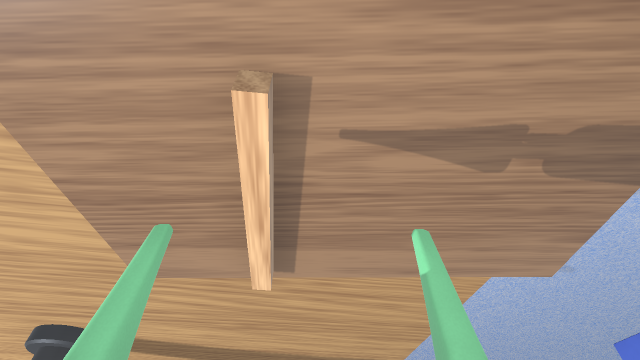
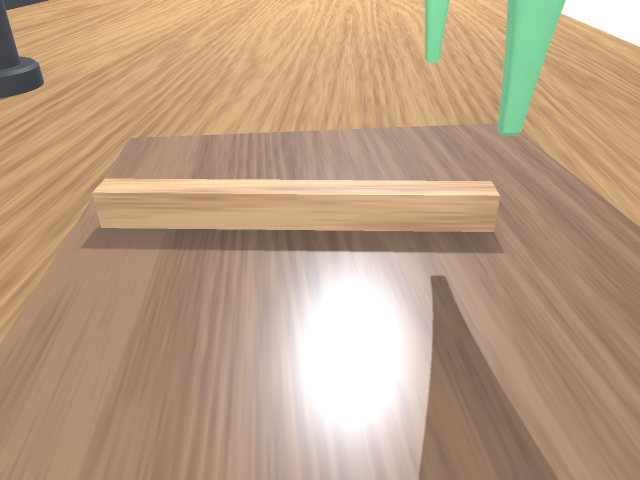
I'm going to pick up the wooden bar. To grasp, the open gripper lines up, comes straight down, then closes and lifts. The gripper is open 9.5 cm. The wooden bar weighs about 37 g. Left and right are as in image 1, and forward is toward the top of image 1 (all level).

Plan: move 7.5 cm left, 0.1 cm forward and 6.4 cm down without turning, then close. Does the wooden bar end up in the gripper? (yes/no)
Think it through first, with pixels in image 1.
Open fingertips: (73, 128) and (250, 132)
Their height above the table: 0.8 cm
Way in: a finger hits the wooden bar at (255, 142).
Answer: no

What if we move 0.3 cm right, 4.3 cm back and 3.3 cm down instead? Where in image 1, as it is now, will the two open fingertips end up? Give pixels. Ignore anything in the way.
(222, 225) and (390, 229)

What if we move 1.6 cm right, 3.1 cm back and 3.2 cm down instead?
(240, 213) and (418, 217)

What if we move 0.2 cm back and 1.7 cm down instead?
(187, 198) and (403, 203)

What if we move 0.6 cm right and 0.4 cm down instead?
(189, 218) and (423, 223)

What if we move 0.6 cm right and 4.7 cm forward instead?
(141, 131) and (467, 138)

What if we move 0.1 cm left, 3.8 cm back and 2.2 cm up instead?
(182, 321) and (402, 325)
